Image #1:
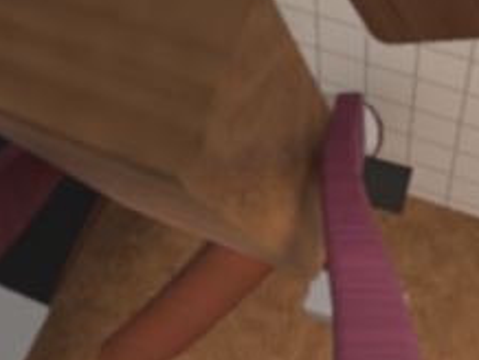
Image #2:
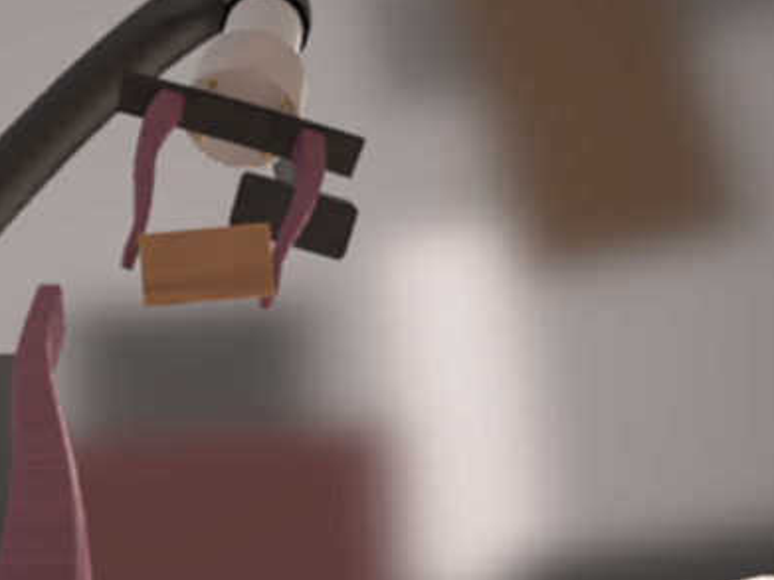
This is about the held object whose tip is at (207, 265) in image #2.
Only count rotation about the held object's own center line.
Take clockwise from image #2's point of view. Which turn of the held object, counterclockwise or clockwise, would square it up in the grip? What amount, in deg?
21° clockwise

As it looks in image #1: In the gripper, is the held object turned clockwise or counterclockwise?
Clockwise

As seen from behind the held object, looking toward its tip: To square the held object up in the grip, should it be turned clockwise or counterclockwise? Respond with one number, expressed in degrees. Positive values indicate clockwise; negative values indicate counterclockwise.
-21
